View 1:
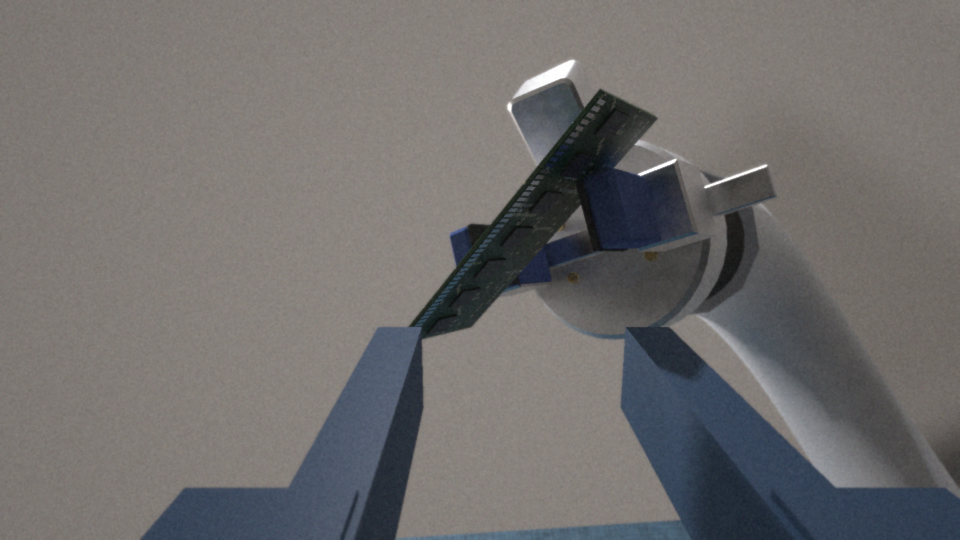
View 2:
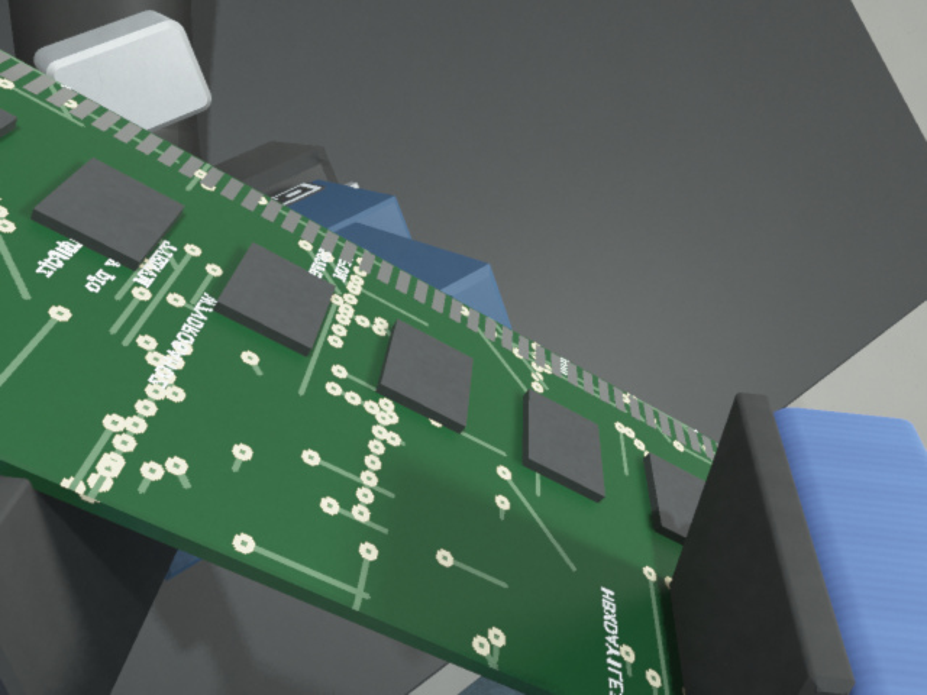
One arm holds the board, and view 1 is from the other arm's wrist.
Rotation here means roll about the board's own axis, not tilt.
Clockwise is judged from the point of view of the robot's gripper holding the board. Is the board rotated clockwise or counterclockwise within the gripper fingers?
clockwise
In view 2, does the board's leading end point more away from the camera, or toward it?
away
